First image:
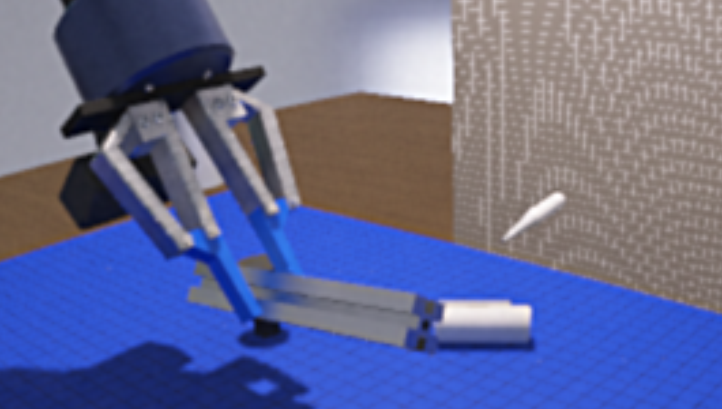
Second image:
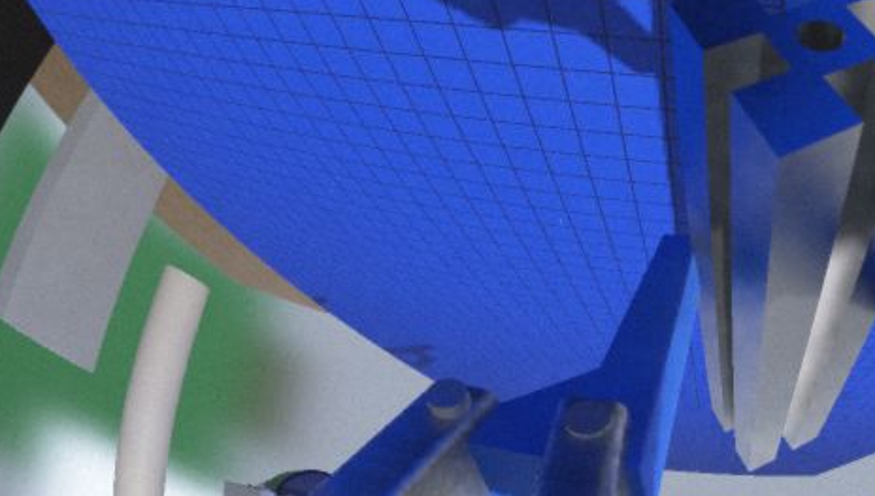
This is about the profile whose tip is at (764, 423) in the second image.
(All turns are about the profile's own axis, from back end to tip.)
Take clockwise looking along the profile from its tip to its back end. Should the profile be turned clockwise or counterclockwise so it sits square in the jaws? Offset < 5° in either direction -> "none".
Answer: Counterclockwise
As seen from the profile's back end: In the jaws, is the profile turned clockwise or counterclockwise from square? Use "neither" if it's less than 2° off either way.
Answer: Counterclockwise
